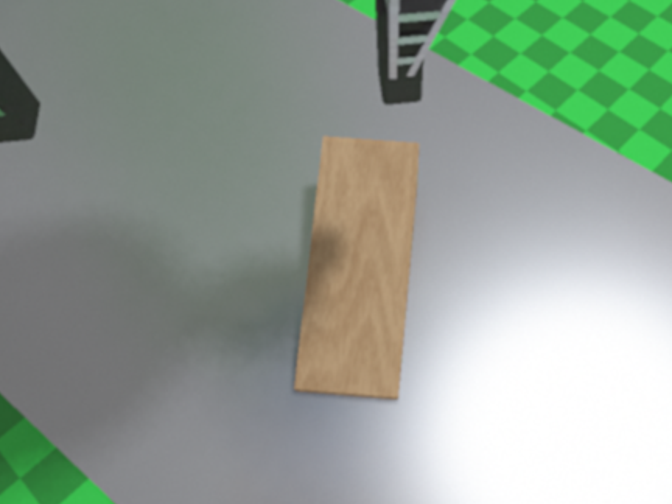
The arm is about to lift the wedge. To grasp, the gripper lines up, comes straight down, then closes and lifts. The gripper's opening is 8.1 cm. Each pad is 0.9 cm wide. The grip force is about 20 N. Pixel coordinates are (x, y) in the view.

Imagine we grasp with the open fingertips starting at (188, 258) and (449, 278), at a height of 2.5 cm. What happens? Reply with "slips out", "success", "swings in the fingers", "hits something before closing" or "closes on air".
closes on air
